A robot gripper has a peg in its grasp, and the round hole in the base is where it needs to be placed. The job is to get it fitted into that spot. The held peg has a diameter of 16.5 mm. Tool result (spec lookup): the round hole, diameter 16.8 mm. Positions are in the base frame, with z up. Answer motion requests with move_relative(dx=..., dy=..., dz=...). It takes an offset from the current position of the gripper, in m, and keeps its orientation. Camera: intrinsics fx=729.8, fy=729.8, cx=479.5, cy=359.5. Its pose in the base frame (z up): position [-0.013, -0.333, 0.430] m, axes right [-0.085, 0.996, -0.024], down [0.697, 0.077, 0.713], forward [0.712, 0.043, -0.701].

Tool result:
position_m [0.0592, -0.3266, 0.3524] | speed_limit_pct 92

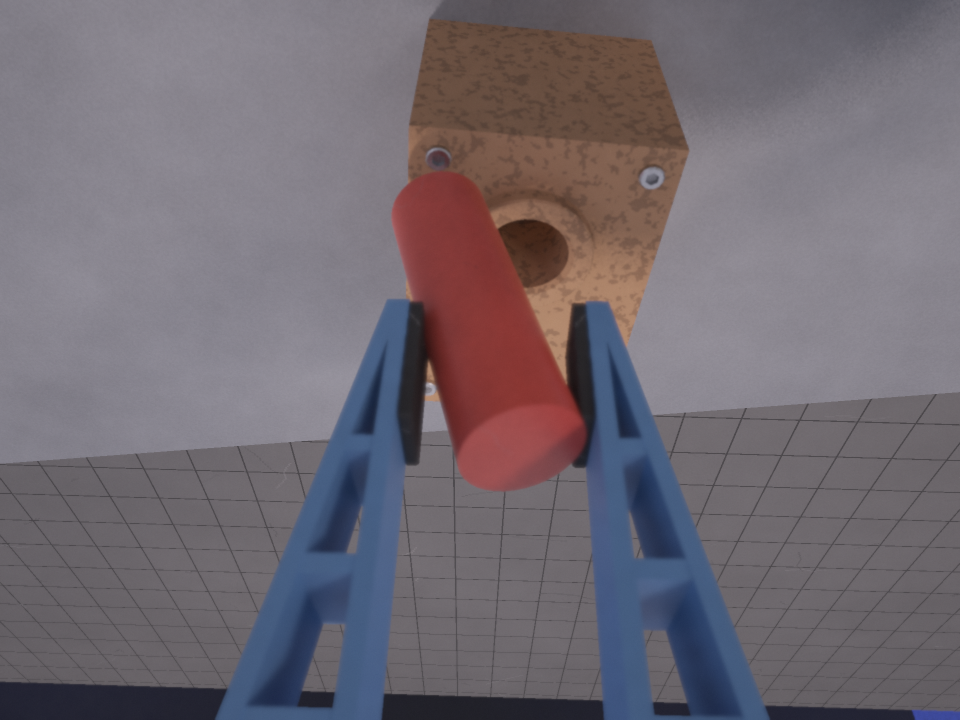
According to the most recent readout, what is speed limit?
92%

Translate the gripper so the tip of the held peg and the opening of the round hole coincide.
move_relative(dx=0.0135, dy=0.0173, dz=-0.0073)

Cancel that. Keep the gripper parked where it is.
move_relative(dx=0.0000, dy=0.0000, dz=0.0000)
